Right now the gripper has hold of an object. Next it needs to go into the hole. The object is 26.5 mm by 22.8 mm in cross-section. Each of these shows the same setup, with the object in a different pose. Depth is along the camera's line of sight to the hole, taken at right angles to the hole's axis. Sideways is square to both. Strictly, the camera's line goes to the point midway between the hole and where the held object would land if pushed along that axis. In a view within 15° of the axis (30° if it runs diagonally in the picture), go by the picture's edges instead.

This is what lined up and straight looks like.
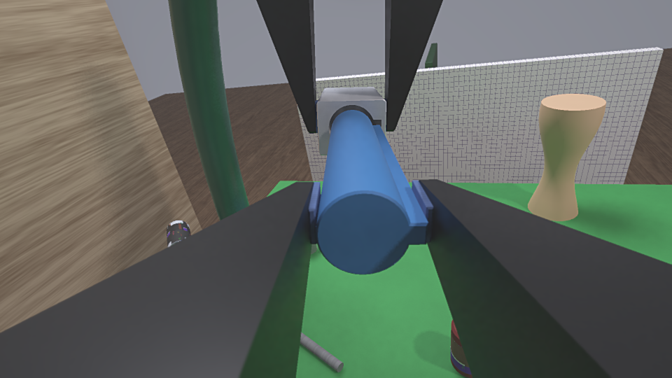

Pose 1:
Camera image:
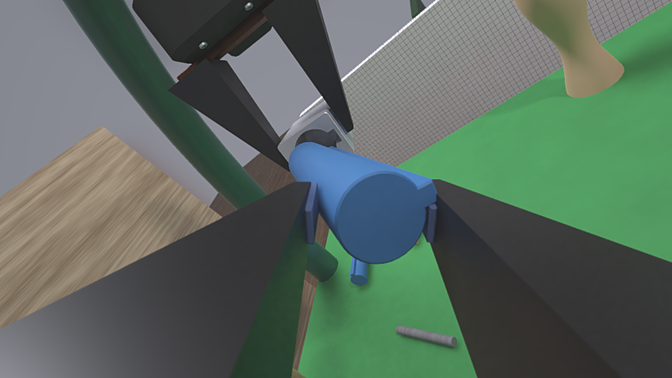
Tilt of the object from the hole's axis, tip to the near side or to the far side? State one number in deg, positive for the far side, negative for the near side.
+14

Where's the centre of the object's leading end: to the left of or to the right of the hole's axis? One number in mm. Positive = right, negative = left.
-1.7

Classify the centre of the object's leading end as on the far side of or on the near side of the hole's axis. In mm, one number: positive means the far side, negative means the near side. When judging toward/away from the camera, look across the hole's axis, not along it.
+1.2
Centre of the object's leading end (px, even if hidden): (309, 162)
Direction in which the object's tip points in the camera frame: [-0.22, -0.19, 0.96]
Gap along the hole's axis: 24.4 mm

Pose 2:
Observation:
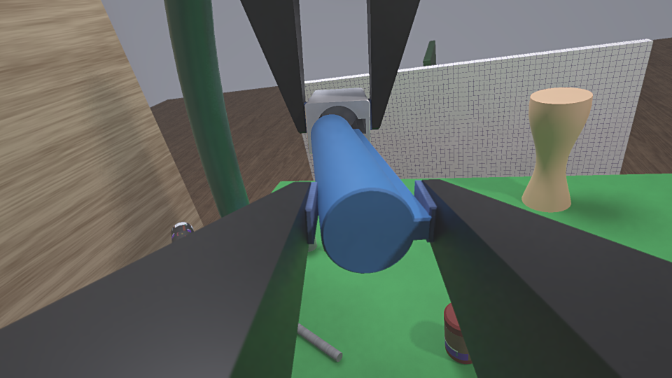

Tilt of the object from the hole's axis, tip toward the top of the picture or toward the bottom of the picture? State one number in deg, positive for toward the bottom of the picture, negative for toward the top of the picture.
+1

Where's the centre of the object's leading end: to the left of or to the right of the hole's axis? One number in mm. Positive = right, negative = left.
-3.5

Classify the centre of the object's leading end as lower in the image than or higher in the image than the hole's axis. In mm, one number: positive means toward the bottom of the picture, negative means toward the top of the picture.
0.0
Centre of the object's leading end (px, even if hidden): (331, 135)
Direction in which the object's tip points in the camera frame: [-0.09, -0.35, 0.93]

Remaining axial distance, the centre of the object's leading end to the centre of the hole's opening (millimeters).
Unclear from nearly end-on: probably 8 to 30 mm. A look from the side would help.

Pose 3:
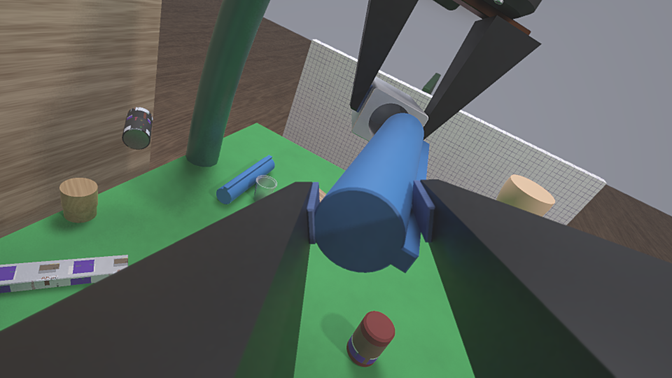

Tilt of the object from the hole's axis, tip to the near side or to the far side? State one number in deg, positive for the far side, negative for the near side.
+9

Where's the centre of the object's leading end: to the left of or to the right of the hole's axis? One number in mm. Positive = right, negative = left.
+4.3

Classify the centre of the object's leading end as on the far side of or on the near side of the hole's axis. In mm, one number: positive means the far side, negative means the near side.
-0.3
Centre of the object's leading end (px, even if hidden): (402, 134)
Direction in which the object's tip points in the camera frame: [0.27, -0.35, 0.90]
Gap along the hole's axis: 29.6 mm
